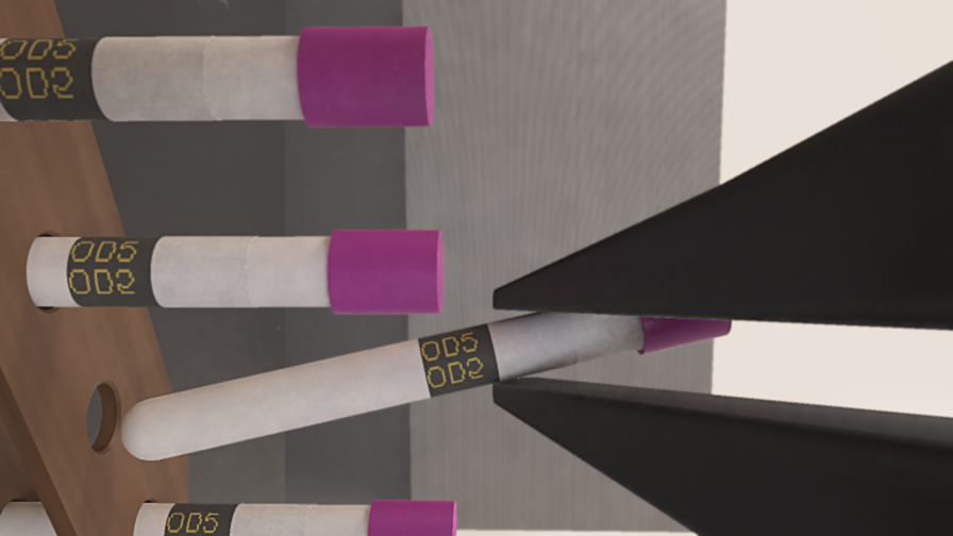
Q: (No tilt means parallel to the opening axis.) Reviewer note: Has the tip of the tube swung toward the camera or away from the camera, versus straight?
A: The tip has swung 4° toward the camera.
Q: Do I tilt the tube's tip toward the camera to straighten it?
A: No.
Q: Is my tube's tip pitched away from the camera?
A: No.
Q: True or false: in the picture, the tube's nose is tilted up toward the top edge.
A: False
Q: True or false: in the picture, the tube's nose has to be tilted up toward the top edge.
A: True
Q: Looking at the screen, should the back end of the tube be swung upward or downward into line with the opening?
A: downward
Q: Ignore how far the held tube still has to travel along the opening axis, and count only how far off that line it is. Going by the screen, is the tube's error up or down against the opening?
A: The error is down on the screen.
